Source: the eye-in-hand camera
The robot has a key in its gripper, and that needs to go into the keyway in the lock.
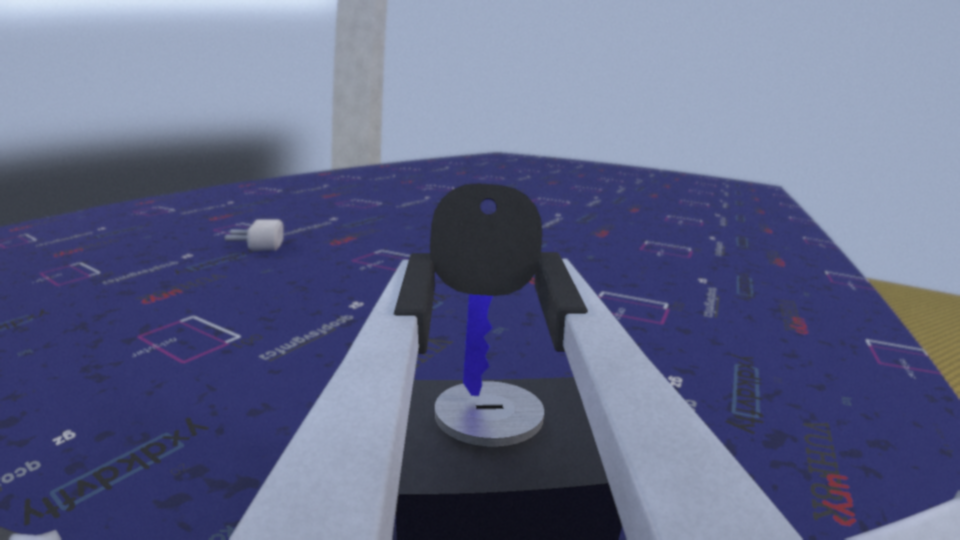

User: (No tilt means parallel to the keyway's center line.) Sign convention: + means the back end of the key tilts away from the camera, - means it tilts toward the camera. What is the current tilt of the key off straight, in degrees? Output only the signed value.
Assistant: +16.4
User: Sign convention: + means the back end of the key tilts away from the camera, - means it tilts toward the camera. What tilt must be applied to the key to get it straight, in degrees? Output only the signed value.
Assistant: -16.4
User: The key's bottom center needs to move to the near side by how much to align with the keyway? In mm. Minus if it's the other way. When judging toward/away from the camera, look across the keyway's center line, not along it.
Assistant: +2
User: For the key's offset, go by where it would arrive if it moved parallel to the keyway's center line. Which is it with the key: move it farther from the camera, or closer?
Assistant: Move it closer to the camera, 2 mm.
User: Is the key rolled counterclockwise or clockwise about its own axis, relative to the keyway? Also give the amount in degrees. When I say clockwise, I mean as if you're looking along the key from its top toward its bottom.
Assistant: 5.3 degrees clockwise
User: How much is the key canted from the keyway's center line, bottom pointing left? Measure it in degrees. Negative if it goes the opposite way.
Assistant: +0.9
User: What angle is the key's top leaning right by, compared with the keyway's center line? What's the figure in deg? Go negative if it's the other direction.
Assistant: +0.9
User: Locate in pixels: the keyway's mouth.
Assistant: [489, 407]
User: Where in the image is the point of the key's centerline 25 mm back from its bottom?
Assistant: [482, 295]
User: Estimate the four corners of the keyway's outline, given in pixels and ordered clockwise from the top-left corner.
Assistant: [475, 405], [502, 404], [504, 409], [476, 409]
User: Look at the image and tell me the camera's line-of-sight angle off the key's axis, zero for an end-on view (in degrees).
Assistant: 76.3
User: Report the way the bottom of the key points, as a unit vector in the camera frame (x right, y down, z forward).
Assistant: [-0.07, 1.00, -0.02]
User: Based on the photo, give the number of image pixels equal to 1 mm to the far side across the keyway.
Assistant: 2.1
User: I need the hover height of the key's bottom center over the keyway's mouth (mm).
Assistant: 2
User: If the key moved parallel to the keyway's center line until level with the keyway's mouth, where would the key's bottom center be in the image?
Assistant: [474, 401]
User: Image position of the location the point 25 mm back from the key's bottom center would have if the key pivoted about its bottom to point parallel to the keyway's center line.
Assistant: [479, 301]
